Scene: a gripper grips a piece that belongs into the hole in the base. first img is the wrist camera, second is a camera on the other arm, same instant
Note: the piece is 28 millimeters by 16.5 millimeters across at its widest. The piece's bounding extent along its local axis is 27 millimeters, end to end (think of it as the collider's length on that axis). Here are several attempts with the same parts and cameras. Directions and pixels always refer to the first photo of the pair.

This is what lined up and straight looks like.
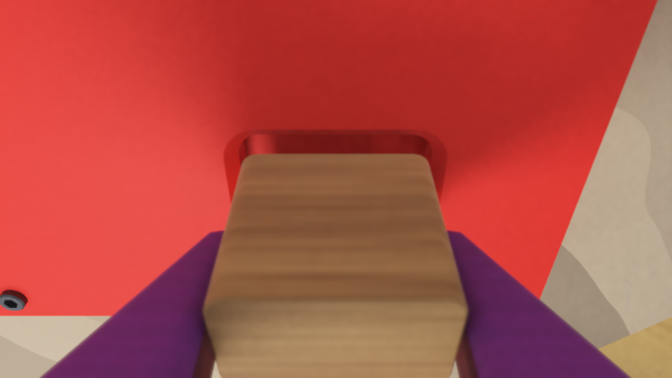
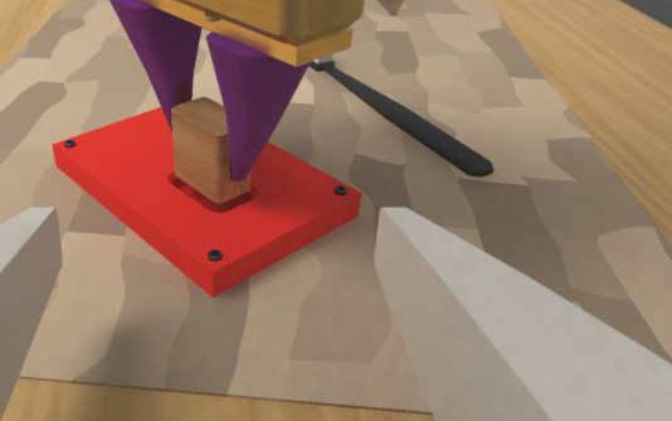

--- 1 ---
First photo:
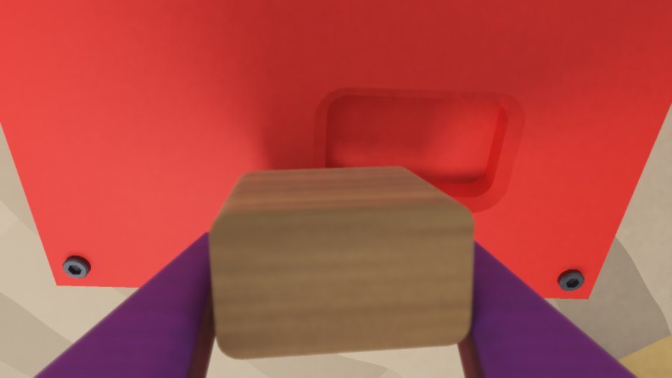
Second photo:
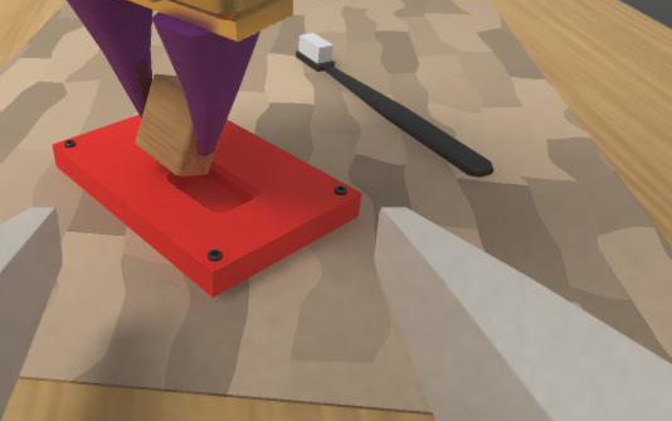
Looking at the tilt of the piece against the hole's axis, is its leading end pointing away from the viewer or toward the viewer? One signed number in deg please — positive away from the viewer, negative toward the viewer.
19
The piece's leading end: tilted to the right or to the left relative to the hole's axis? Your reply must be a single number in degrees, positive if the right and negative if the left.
-8
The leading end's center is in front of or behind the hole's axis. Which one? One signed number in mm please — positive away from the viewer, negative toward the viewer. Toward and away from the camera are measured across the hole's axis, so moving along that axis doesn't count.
5
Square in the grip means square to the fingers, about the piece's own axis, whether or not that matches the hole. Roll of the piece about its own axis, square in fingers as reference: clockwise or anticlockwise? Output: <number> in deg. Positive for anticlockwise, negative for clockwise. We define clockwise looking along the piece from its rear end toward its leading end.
1
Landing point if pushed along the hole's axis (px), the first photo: (326, 192)

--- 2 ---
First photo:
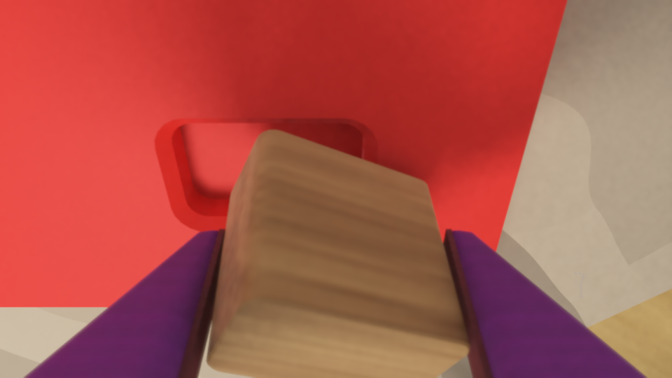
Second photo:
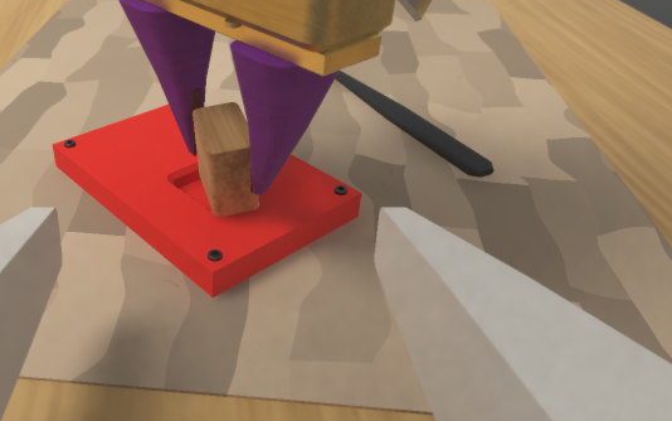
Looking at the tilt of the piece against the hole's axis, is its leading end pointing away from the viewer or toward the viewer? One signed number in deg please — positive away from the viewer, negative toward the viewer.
-6
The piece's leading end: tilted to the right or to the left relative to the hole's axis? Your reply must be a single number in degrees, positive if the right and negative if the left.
-4
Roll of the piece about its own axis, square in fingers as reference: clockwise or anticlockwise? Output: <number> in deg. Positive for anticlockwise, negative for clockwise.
-26
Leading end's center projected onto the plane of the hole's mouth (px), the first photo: (330, 181)

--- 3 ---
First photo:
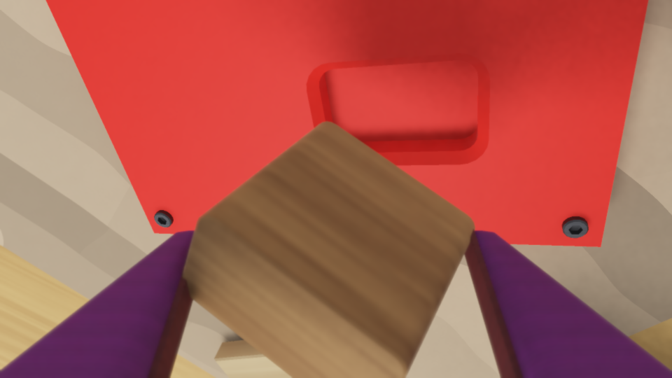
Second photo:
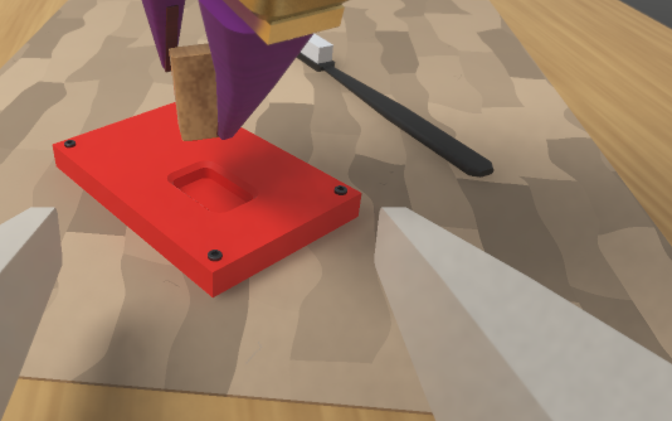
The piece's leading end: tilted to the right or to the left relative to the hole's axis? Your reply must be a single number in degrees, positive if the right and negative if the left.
15
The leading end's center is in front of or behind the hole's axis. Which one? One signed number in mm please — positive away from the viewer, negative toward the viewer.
3
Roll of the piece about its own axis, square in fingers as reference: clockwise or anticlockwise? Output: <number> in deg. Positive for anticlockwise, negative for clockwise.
-24
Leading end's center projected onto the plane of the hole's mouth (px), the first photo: (397, 130)

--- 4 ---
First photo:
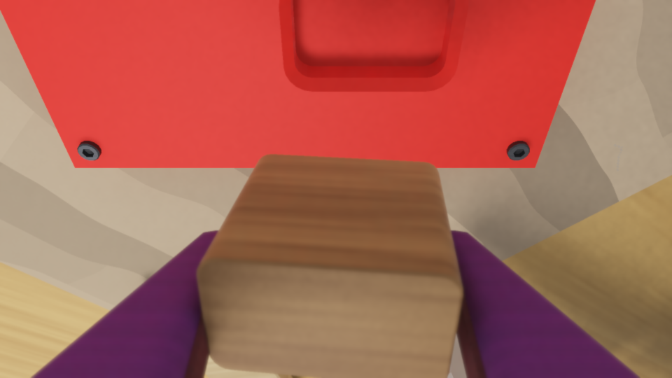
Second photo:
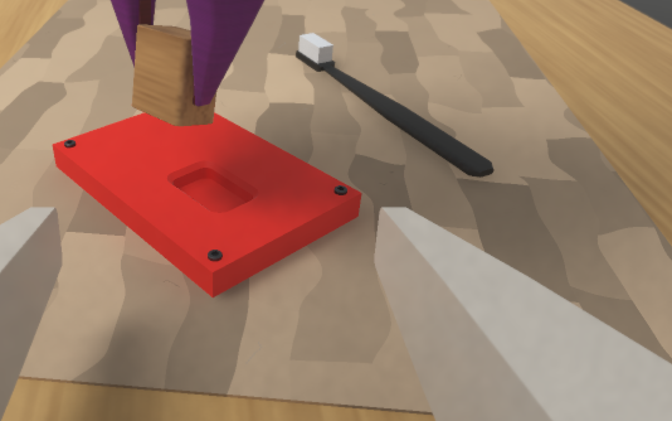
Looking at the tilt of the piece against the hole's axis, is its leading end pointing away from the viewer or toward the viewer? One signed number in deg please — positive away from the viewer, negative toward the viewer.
15
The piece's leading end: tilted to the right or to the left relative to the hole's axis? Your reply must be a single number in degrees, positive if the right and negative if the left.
4
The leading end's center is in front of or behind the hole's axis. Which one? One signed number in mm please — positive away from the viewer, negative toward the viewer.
13
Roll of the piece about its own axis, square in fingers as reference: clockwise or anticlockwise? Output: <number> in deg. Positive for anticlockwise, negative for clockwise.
-1
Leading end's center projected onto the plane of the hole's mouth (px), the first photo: (343, 99)

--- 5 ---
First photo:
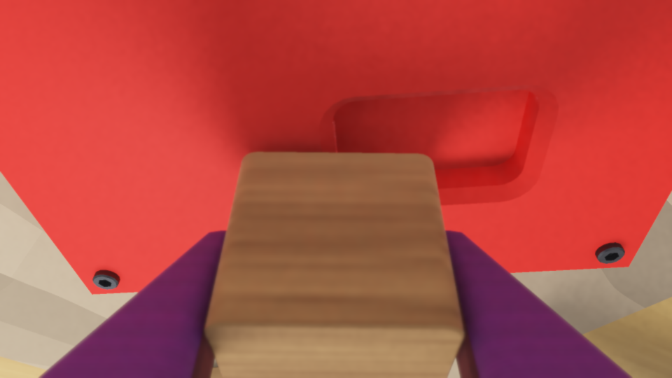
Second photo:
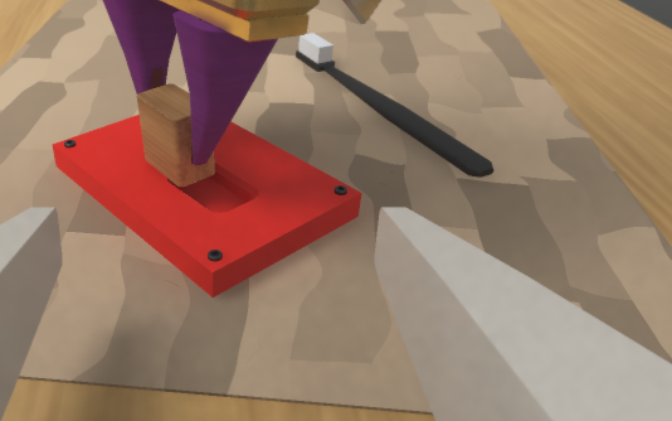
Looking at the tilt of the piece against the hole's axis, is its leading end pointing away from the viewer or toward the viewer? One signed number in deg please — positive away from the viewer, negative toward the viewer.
-2
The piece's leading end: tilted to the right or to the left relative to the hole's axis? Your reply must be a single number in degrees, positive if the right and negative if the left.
2
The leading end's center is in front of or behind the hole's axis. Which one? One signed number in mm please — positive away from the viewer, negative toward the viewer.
3
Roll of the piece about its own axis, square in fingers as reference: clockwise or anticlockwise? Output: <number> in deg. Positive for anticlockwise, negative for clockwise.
0
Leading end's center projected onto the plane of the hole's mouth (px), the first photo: (336, 179)
